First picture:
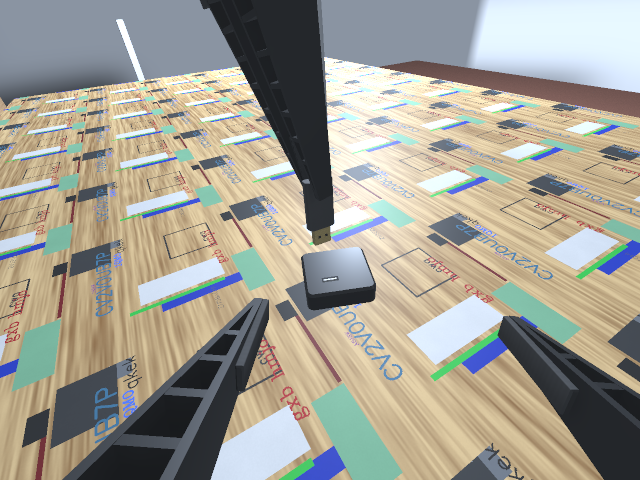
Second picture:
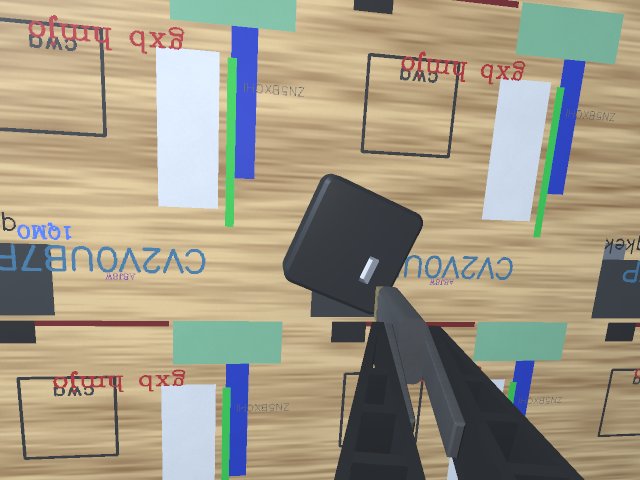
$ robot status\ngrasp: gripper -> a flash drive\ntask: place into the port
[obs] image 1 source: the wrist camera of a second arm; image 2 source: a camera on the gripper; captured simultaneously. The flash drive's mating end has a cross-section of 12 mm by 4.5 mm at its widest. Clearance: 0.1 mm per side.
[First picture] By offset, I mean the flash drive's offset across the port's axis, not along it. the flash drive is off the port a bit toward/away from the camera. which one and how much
away, 2.0 mm

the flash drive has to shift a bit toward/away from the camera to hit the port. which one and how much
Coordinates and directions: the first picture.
toward, 2.0 mm

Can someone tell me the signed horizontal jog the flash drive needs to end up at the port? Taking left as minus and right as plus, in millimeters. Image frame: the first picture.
+4.3 mm

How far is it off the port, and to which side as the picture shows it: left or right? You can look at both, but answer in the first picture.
4.3 mm to the left

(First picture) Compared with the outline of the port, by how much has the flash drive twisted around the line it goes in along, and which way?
Anticlockwise, 22°.

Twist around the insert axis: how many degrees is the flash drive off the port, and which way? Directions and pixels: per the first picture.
22°, counterclockwise

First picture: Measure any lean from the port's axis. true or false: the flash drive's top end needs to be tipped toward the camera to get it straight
true
